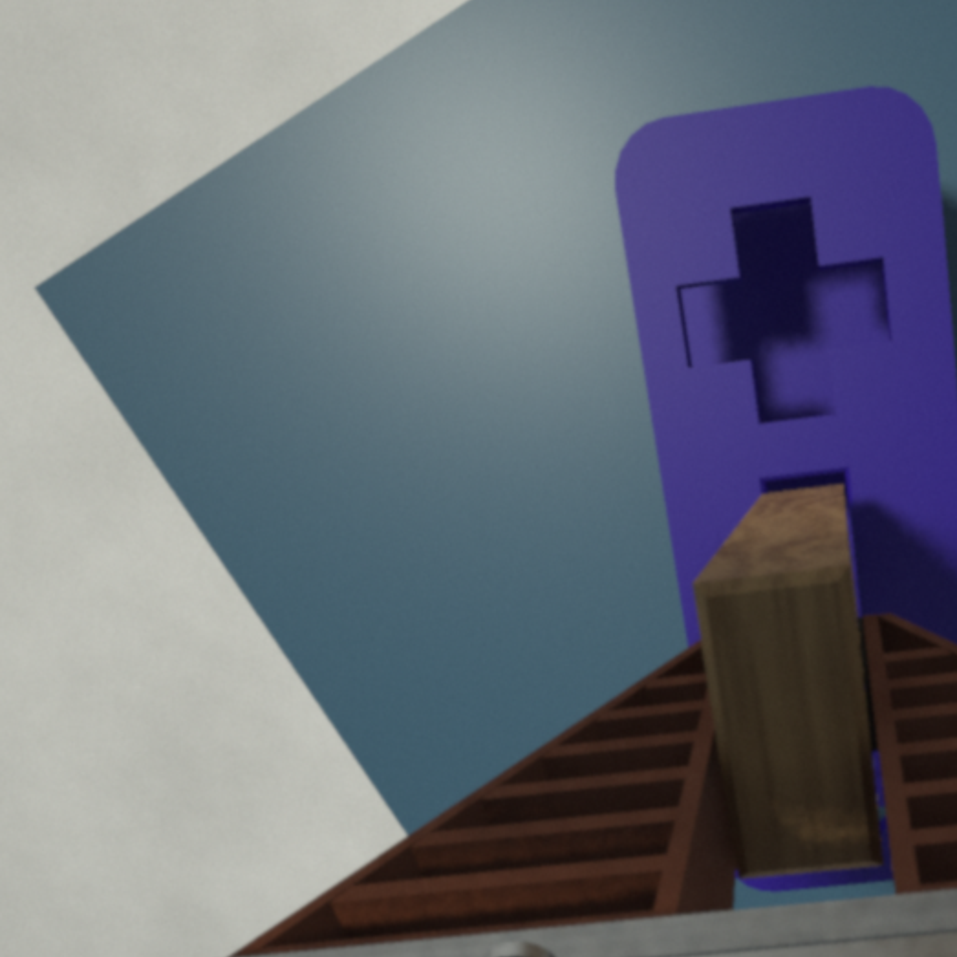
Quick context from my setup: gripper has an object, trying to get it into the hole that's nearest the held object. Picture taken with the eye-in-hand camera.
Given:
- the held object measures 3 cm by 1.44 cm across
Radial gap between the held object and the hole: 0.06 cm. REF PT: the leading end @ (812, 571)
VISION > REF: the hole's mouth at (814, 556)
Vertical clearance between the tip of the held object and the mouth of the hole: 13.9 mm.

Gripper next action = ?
It's lined up and straight, so slide it straight in.
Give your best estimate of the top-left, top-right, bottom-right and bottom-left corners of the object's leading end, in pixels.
(769, 499), (837, 491), (854, 641), (789, 648)
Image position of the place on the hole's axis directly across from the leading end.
(812, 569)
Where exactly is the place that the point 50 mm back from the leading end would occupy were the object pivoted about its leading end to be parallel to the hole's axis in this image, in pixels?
(803, 641)
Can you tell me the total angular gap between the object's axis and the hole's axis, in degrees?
0 degrees
